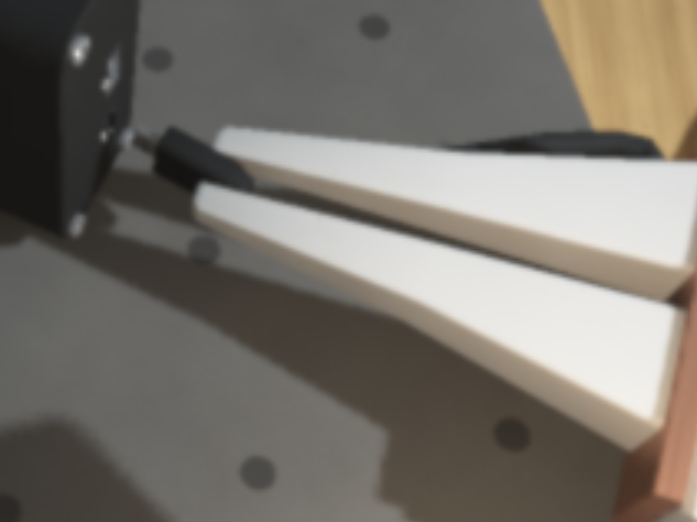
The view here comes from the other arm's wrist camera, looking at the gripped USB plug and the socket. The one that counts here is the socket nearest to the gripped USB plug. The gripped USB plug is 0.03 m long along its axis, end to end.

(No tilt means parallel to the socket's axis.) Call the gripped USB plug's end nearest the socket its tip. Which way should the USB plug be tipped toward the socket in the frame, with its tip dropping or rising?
dropping
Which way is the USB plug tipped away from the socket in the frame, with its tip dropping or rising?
rising
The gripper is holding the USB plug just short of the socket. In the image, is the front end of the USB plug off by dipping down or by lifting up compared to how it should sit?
up
